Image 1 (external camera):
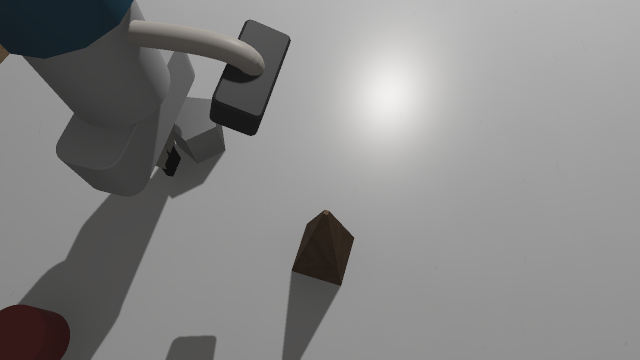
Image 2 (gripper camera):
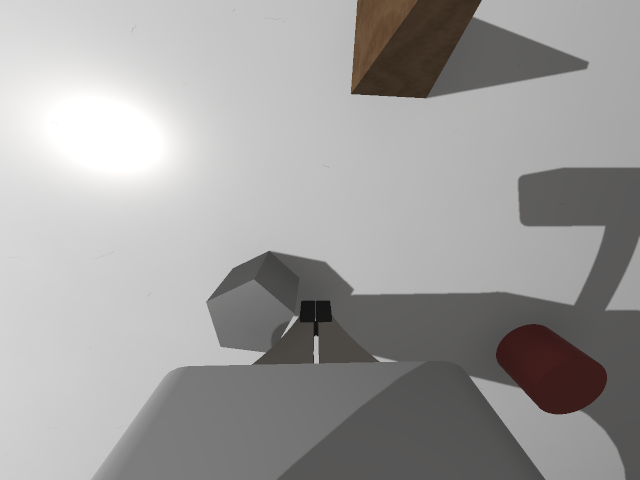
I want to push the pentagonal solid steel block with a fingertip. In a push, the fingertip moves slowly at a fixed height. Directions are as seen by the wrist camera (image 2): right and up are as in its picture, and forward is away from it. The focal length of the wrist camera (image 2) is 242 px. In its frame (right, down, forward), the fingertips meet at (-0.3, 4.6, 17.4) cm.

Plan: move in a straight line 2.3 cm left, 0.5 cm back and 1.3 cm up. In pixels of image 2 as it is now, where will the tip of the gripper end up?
(282, 287)

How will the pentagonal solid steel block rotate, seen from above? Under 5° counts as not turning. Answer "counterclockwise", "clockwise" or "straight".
counterclockwise

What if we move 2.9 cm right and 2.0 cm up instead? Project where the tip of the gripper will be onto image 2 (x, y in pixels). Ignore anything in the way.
(356, 277)
